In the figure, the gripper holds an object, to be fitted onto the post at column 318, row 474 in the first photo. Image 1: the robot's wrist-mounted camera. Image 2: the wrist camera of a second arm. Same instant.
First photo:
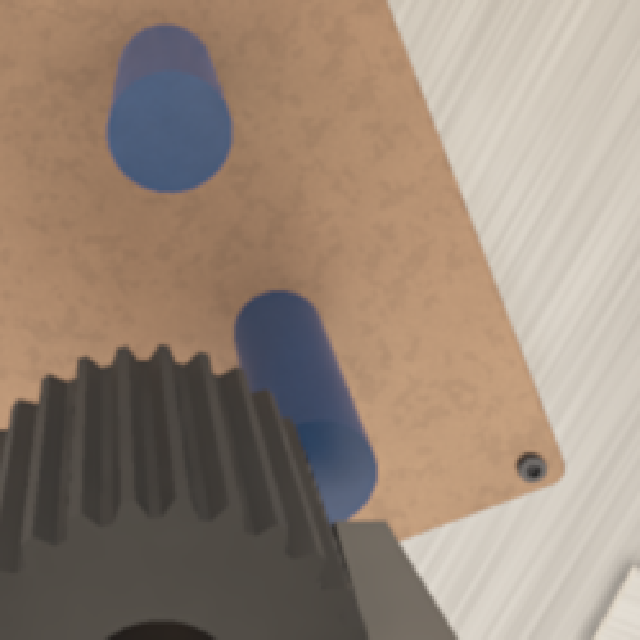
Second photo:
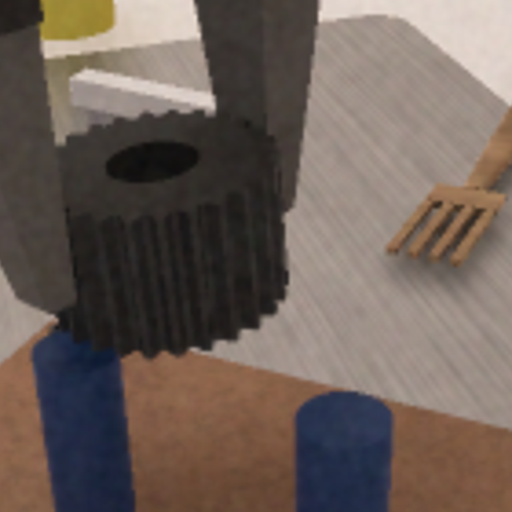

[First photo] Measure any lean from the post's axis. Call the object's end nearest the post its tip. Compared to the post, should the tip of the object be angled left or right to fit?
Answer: Right.

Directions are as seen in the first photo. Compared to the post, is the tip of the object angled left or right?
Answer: Left.

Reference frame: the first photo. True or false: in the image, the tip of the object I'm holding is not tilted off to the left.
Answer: False

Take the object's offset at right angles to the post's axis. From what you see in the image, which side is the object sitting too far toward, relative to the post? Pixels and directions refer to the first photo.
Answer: The left

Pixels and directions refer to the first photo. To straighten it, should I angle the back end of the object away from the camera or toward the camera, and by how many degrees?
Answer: Toward the camera, 2 degrees

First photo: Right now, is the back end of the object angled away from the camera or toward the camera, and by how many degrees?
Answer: Away from the camera, 2 degrees

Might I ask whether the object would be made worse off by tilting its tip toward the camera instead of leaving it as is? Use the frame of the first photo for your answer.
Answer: Yes
